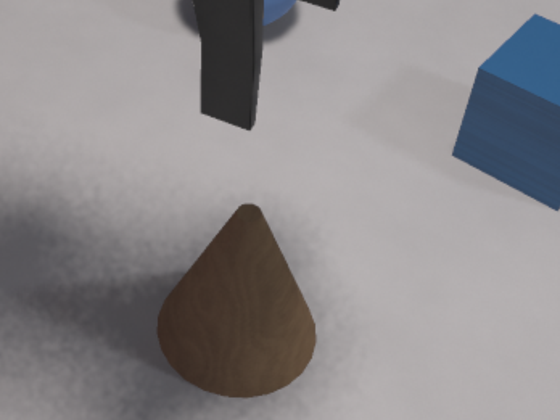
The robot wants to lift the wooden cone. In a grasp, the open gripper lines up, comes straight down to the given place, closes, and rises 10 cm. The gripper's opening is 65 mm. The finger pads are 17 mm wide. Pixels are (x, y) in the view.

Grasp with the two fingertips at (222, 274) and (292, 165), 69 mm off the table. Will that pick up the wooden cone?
Yes.
